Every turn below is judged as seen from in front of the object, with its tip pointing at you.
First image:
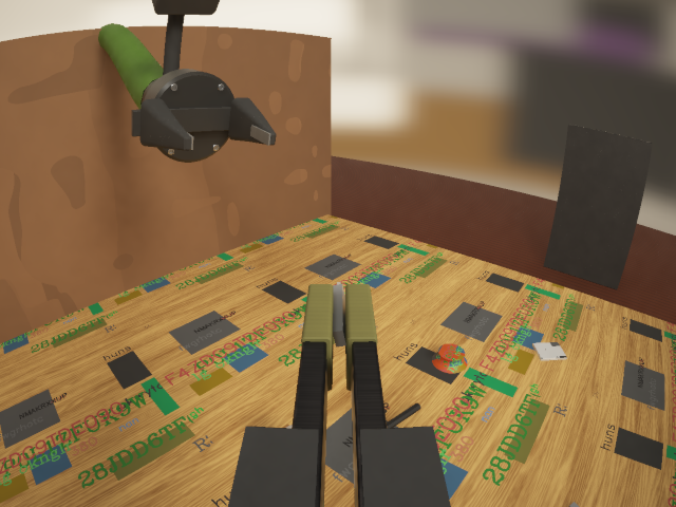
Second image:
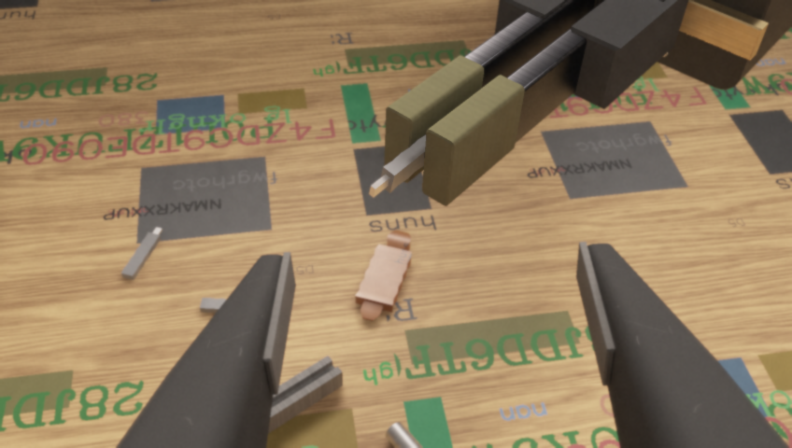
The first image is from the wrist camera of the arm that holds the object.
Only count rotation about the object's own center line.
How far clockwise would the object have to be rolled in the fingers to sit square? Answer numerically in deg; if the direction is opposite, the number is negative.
-11
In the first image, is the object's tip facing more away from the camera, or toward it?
away
